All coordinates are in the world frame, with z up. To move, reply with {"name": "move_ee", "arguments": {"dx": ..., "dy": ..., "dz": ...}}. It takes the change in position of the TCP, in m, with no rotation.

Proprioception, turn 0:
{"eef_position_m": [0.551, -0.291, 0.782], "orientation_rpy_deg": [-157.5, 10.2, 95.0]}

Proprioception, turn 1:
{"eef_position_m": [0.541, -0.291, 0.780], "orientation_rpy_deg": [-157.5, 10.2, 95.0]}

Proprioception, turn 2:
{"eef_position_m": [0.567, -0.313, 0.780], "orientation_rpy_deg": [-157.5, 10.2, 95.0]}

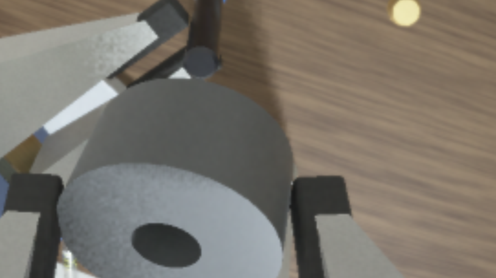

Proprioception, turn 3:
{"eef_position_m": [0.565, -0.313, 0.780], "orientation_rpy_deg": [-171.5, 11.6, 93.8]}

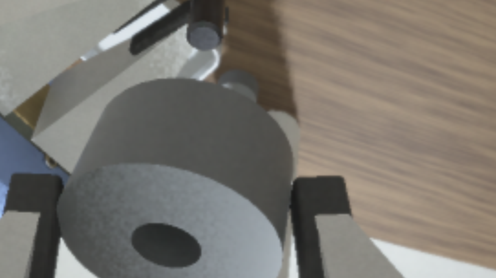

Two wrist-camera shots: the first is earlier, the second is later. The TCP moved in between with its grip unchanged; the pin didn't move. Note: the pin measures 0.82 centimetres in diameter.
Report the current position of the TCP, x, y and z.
[0.565, -0.313, 0.780]

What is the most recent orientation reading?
[-171.5, 11.6, 93.8]

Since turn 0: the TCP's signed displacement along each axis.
[0.014, -0.022, -0.002]
